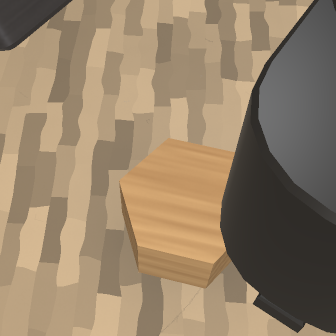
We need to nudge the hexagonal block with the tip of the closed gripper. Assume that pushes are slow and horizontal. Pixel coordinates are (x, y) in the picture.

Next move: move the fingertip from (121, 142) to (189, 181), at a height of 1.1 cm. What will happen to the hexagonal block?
It slides, and turns clockwise by about 15° (seen from above).
